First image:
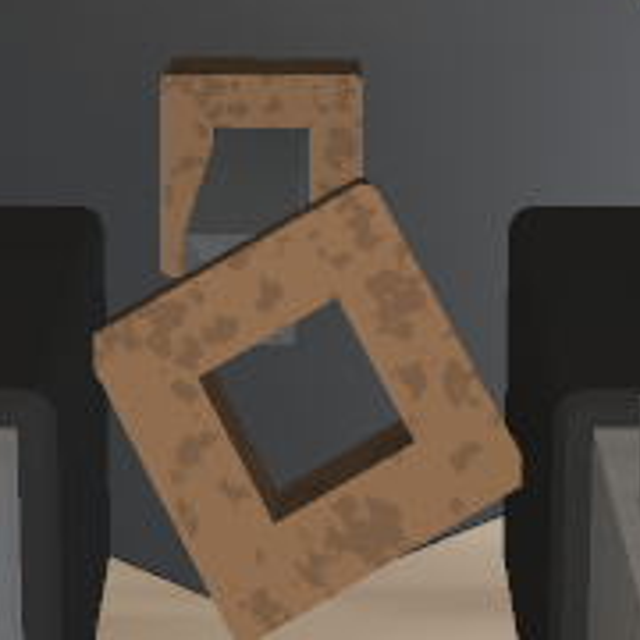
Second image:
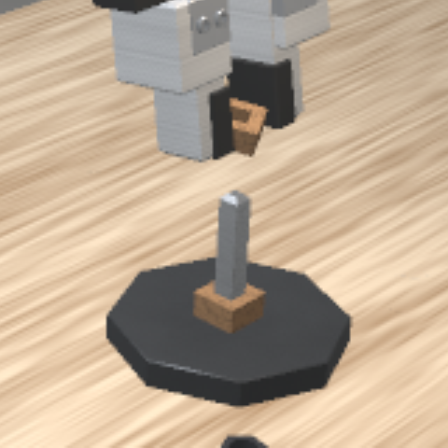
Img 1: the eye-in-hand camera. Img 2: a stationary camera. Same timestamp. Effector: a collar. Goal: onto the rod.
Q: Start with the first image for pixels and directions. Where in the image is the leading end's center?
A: (306, 385)
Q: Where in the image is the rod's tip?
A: (236, 296)
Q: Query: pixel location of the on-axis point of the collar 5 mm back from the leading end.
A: (306, 399)
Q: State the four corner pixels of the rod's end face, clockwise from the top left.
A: (207, 267), (266, 267), (266, 326), (207, 326)
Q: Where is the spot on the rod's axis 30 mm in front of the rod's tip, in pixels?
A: (201, 471)
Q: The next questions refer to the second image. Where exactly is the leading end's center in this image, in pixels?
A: (232, 137)
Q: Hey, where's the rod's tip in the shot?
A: (235, 193)
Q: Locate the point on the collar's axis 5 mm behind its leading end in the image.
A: (235, 123)
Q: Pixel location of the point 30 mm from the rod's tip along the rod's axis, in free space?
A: (240, 105)
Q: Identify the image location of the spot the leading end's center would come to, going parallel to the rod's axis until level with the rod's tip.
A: (229, 199)
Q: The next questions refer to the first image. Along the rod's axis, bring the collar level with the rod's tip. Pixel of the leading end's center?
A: (314, 275)
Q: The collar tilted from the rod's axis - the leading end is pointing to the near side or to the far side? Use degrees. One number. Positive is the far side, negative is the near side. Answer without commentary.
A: 10.6
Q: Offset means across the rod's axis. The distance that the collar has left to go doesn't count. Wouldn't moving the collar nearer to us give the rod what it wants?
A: No
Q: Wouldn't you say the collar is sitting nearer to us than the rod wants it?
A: Yes
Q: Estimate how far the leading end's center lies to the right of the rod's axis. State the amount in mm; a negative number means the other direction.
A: 4.7
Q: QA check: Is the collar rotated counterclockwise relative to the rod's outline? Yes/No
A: Yes
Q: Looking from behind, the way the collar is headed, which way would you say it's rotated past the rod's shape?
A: Counterclockwise.
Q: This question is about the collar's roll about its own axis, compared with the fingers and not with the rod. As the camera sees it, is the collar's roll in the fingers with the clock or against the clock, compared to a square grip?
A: against the clock
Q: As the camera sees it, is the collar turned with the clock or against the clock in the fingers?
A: against
